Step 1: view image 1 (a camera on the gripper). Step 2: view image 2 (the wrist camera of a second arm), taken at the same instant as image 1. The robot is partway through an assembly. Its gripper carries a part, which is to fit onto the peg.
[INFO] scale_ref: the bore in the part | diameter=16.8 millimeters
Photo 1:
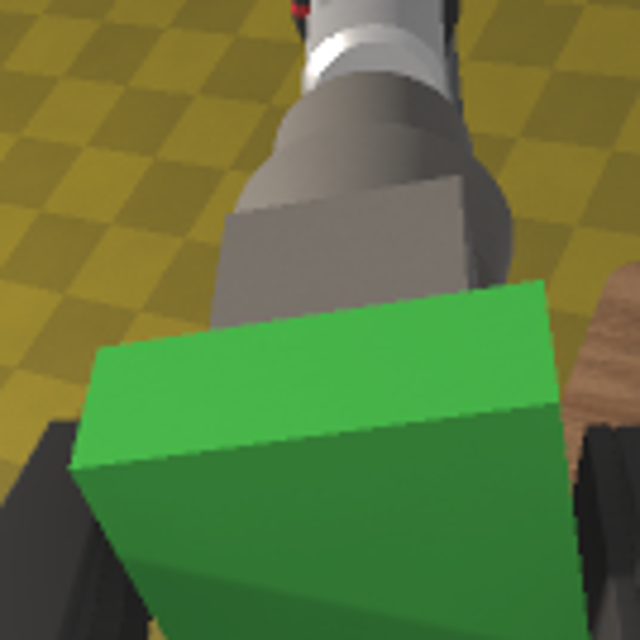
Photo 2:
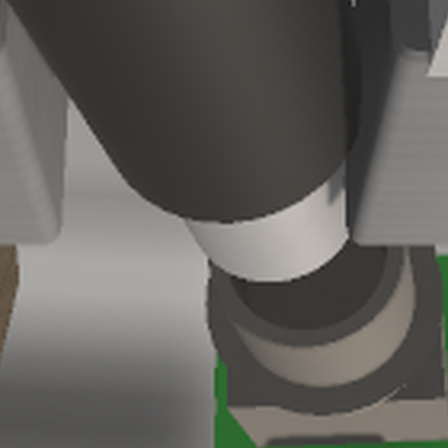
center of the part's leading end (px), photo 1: (373, 160)
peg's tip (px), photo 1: (375, 98)
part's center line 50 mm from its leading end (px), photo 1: (369, 518)
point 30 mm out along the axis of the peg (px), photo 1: (373, 261)
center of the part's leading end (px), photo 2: (305, 252)
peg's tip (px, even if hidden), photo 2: (274, 203)
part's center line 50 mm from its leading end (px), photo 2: (352, 374)
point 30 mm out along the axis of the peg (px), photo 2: (313, 299)
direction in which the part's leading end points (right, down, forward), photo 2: [-0.19, -0.42, -0.89]
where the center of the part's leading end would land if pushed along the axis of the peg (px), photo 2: (286, 201)
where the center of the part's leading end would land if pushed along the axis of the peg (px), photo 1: (374, 89)

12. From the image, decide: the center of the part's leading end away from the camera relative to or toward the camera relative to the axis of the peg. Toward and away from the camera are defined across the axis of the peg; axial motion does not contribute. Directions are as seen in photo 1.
toward

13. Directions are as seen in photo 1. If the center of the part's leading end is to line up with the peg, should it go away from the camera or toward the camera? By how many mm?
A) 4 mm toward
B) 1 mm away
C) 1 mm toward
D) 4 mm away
B
